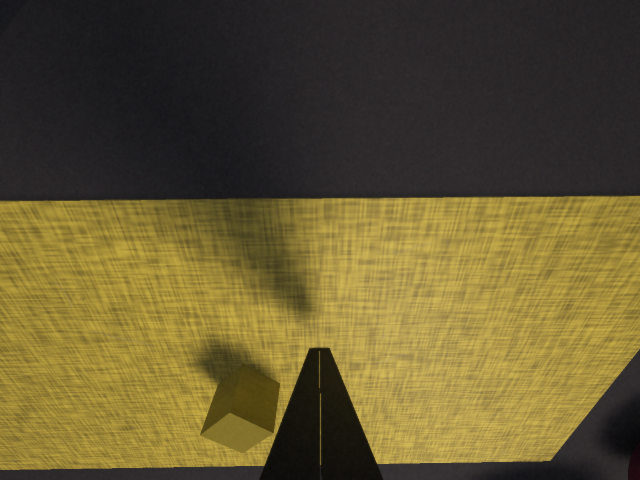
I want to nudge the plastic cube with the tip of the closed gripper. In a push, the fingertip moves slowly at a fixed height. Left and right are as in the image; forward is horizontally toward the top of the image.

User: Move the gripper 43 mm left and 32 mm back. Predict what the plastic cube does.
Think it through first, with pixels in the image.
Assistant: The push goes from [319, 354] to [239, 395].
In the image, it goes mostly left.
The center of mass is at [243, 407]. Projected to the push's height, it's at [242, 411].
The push's line passes above the center of mass.
Pushing left, above the center of mass, turns it counterclockwise.
Answer: It slides, and turns counterclockwise by about 30° (seen from above).

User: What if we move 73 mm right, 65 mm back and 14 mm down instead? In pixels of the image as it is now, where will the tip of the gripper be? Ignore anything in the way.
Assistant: [431, 403]

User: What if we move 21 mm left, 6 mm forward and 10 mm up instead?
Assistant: [272, 364]
